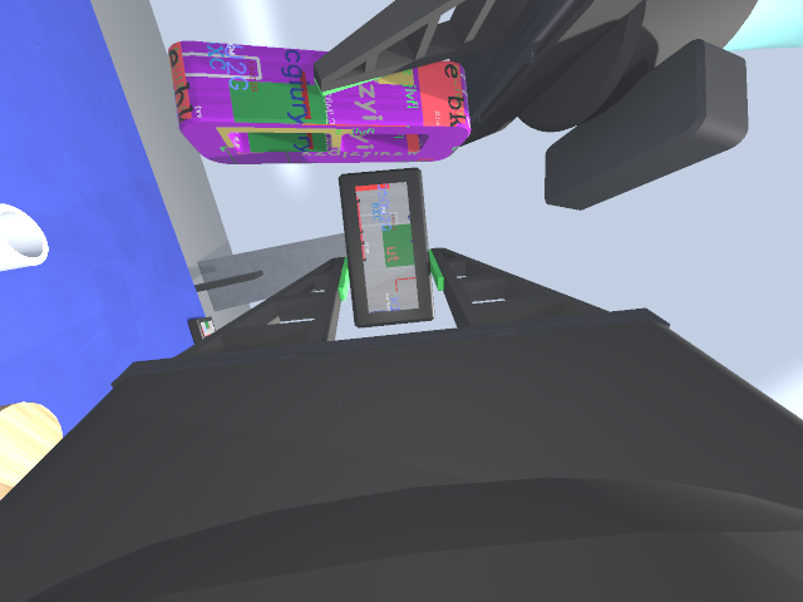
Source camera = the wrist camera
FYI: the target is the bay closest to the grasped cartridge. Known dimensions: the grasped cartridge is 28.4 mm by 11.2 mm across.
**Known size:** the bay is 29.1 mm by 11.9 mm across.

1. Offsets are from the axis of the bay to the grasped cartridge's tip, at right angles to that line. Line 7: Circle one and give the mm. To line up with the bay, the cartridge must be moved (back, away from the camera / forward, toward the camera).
Forward, toward the camera, 4.4 mm
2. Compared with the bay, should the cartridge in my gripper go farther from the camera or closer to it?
It should go closer to the camera.
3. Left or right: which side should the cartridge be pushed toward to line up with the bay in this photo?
right
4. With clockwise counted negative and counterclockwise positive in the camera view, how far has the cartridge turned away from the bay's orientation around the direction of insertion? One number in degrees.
+13°
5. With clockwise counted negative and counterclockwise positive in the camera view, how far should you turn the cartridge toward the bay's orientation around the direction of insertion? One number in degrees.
-13°
